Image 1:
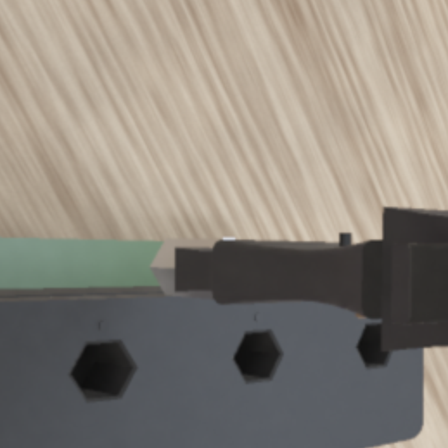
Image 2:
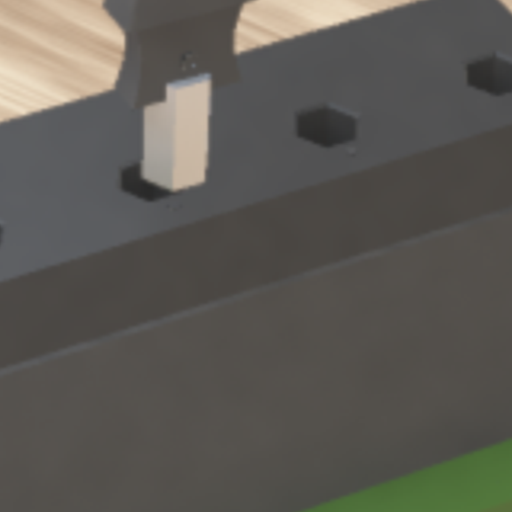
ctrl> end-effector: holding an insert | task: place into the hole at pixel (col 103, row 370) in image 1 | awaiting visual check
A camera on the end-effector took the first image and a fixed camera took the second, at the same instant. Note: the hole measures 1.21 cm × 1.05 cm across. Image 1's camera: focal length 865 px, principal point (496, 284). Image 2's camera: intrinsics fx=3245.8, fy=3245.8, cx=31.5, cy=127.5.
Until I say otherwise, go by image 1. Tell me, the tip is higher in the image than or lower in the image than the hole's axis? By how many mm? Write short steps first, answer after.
Tip at (179, 266), hole at (103, 370)
Gap along the axis ≈ 17.9 mm
Pushed straight in, it lands at (132, 267)
Its miss has a component of 105.4 px toward the top of the picture
Scale that way ≈ 5.16 px/mm
Offset = 105.4 / 5.16 = 20.4 mm
Final answer: 20.4 mm higher
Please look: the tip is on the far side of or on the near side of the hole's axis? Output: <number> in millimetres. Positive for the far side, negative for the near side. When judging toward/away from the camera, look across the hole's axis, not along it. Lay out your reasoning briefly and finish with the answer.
Image 1: tip at (179, 266), hole at (103, 370)
Image 2: tip at (174, 170), hole at (151, 177)
Let g be the gap along the axis, d the offset away from image 1's camera, and s the offset downward in image 1
s ≈ -20.4 mm
In image 1 it looks 8.3 mm out along the axis: 0.43 g + 0.9 d + 0.12 s = 8.3
In image 2 it looks 1.2 mm out along the axis: 0.78 g - 0.21 d + 0.59 s = 1.2
Solving: g = 17.9 mm, d = 3.4 mm
Final answer: 3.4
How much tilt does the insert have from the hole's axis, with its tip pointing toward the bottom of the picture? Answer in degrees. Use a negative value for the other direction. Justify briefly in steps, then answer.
Tip at (179, 266)
50 mm back along its center line: (349, 274)
If it were straight, that would be at (358, 266)
The difference has a component of 9.5 px toward the bottom of the picture
At about 6.89 px/mm, that's 9.5 / 6.89 = 1.4 mm
Its tail end leans asin(1.4 / 50) = 2° that way, so its tip points toward the top of the picture
Final answer: -2
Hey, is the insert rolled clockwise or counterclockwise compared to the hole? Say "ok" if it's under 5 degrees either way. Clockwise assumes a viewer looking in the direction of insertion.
ok
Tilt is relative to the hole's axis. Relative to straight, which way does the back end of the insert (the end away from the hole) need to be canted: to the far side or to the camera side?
Far side
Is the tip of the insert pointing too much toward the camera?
No
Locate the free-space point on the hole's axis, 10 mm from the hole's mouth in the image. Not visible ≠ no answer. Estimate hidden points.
(129, 374)
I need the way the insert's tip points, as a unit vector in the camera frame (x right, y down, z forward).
[-0.74, -0.04, 0.68]
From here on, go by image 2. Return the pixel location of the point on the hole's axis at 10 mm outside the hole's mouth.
(152, 131)
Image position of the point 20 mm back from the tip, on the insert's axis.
(178, 70)
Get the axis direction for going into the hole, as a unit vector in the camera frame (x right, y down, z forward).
[0.01, 0.79, 0.61]
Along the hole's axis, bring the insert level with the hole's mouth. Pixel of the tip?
(173, 254)
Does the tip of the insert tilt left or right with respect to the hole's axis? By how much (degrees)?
1 degree left
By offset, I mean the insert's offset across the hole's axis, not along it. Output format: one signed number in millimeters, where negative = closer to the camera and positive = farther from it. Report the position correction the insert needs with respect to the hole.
20.3
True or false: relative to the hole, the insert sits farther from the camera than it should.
False
